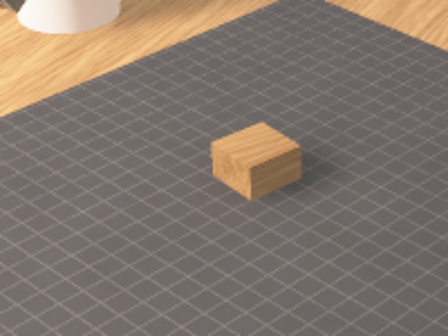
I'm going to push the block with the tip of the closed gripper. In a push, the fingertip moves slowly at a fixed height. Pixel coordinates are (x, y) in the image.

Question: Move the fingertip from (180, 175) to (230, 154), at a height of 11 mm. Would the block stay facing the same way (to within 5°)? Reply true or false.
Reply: false

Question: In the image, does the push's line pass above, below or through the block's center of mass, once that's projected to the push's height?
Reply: Above it

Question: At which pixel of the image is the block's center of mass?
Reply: (256, 160)

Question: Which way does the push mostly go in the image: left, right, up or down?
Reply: right
